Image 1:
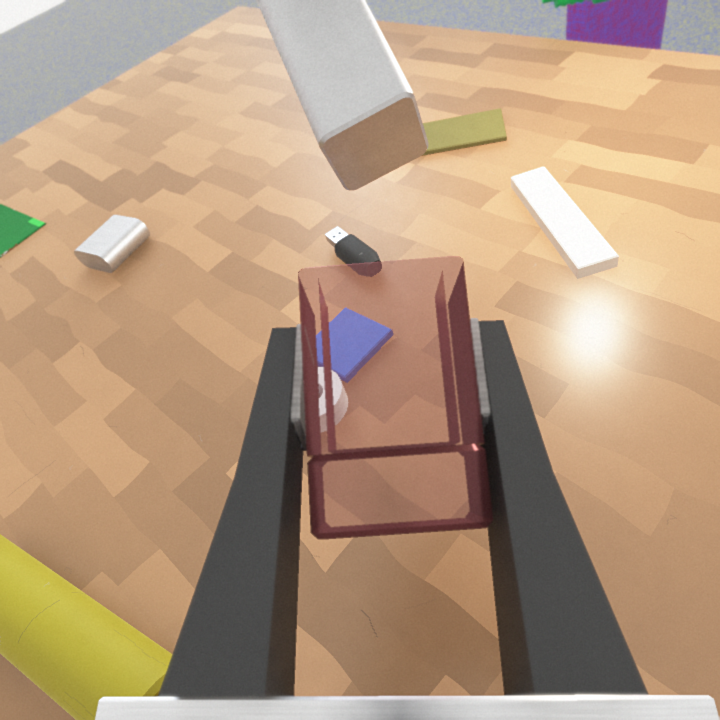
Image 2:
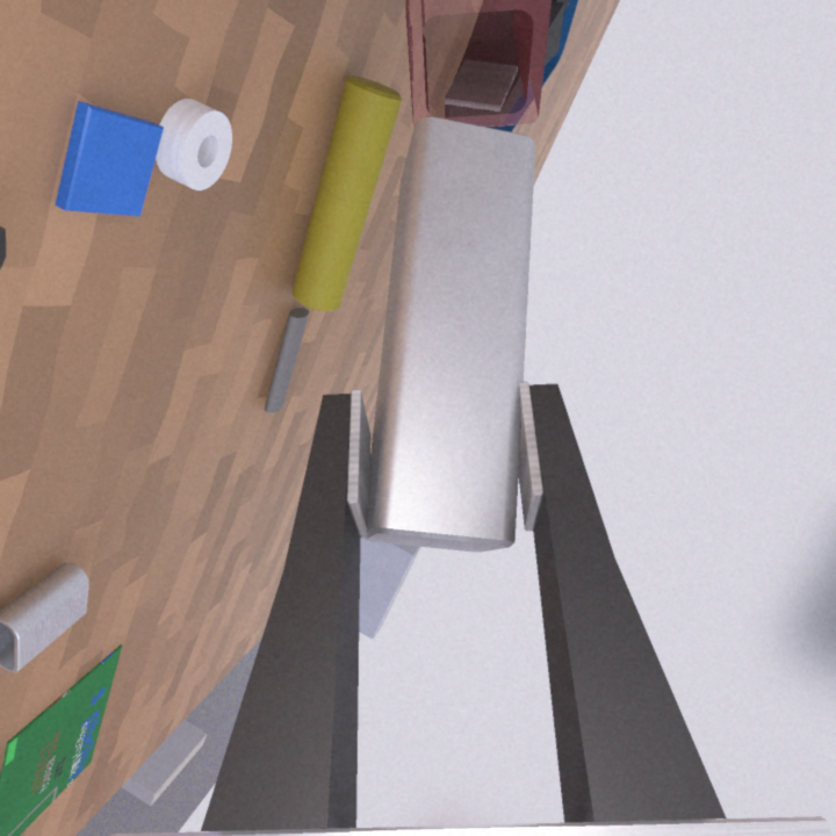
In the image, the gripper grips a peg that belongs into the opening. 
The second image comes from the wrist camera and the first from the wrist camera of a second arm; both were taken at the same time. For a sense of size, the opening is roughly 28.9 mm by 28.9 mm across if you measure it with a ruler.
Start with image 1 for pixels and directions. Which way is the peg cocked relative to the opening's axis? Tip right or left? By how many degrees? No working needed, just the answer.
17.0 deg right
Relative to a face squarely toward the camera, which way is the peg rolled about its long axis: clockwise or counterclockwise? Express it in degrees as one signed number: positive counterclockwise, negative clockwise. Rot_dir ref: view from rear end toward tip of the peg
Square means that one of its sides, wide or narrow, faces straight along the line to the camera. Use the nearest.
1.0
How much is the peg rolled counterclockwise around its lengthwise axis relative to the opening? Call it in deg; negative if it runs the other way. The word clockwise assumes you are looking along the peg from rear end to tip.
-13.7
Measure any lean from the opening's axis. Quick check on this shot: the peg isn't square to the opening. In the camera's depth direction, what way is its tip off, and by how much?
Toward the camera, 6.9°
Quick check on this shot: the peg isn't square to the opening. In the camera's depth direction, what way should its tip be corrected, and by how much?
Away from the camera, 6.9°
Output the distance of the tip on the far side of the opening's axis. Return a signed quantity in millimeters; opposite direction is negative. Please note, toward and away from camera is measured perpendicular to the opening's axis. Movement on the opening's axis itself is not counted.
5.9
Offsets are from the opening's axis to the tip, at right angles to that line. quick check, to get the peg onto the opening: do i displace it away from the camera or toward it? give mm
toward the camera, 5.9 mm
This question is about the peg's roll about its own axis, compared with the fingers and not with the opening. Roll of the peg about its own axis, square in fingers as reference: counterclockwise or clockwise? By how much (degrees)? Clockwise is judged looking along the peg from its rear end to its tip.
12.6 deg clockwise
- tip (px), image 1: x=377, y=147
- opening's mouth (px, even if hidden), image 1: x=380, y=288
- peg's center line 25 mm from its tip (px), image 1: x=346, y=82
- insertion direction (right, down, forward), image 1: [0.07, 0.98, -0.21]
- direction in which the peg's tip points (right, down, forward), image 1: [0.35, 0.88, -0.33]
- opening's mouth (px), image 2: x=477, y=67
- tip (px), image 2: x=464, y=161
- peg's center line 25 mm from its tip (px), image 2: x=456, y=256
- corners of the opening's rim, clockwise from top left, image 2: x=421, y=16, x=535, y=8, x=525, y=112, x=426, y=118
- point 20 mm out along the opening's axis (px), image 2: x=482, y=111
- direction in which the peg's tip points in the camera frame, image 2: [0.09, -0.96, 0.25]
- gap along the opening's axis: 42.5 mm
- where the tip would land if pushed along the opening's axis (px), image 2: x=455, y=59
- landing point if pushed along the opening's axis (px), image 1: x=390, y=295
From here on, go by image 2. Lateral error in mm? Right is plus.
-5.5 mm
